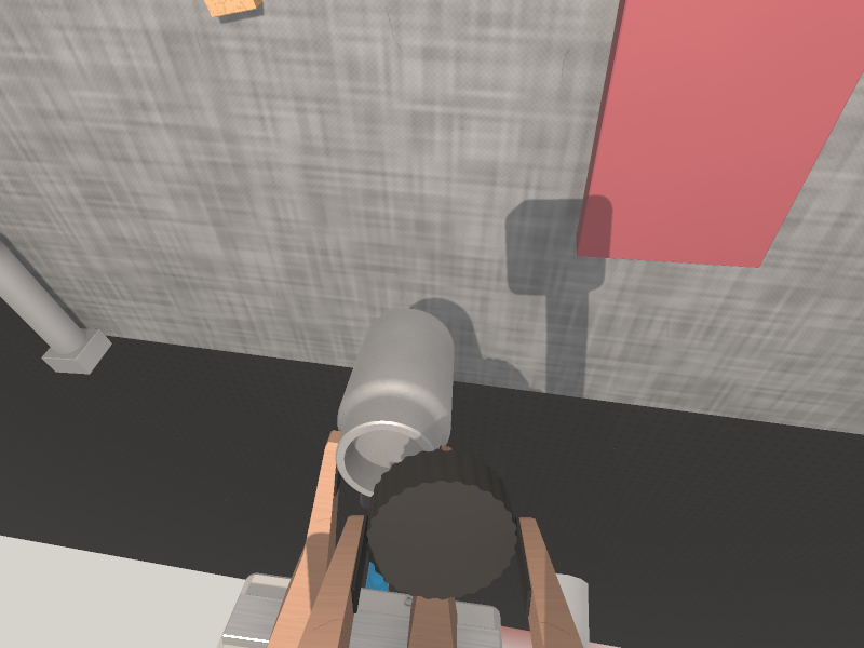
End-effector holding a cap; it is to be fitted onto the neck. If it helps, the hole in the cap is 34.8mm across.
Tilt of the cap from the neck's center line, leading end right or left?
Left

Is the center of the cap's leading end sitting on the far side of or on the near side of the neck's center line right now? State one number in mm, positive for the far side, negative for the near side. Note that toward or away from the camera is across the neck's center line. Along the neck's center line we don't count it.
-8.6

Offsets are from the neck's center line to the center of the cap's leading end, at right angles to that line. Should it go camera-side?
No.

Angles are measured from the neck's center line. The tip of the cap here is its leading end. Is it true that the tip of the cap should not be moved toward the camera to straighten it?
No

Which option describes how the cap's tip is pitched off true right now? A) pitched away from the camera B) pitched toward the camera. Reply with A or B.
A

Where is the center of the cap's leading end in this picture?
[439, 507]

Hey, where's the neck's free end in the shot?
[386, 463]

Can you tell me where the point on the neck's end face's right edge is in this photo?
[436, 470]

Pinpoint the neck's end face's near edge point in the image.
[390, 424]

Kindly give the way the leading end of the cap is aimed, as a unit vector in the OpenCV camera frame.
[-0.04, -0.36, 0.93]

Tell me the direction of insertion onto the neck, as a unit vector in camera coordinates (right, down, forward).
[0.06, -0.46, 0.88]

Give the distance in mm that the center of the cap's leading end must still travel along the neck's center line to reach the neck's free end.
23.8 mm

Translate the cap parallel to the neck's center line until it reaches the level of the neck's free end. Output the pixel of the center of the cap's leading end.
[443, 450]
